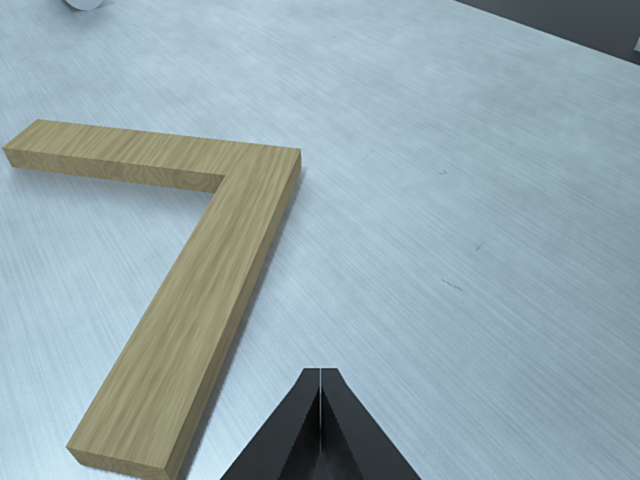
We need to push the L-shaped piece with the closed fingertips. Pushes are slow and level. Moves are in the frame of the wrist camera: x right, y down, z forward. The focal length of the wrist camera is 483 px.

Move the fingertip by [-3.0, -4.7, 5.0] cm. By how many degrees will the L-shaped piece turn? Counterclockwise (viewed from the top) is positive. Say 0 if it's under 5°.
0
